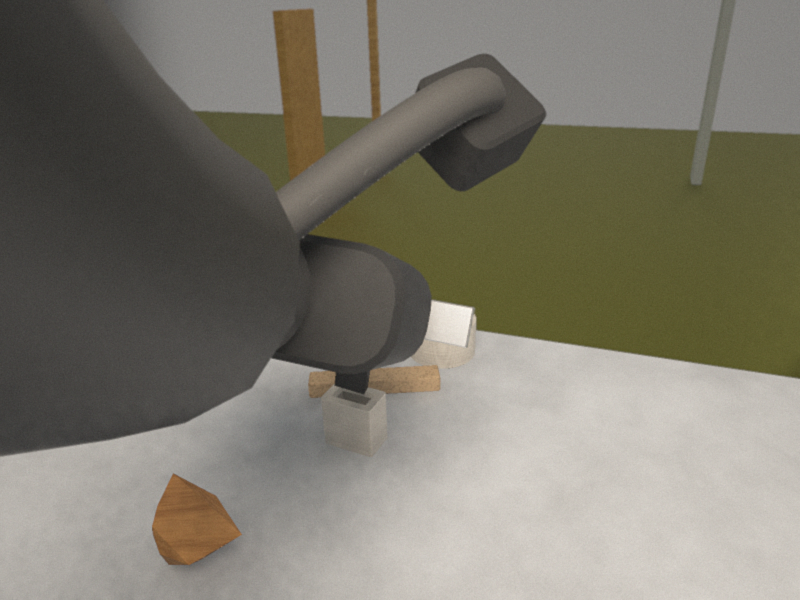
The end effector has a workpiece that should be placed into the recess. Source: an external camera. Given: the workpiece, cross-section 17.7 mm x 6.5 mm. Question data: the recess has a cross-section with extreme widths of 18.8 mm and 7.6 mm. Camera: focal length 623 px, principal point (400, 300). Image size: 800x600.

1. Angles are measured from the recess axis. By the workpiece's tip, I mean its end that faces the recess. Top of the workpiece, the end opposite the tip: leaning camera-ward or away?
Camera-ward
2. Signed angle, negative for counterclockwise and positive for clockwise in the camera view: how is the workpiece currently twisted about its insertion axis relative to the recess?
-10.4°
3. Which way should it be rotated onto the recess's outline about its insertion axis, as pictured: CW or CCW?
CW
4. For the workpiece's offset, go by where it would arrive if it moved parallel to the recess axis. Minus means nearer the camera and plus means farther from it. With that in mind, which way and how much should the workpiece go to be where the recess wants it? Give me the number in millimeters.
+2 mm
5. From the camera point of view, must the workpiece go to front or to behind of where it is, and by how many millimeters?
To behind, 2 mm
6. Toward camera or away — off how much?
2 mm toward the camera.
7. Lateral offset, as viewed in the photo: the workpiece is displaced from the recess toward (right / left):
Left
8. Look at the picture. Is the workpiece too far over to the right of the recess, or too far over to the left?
left
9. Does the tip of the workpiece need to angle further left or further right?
Further right
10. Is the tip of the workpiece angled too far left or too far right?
Too far left
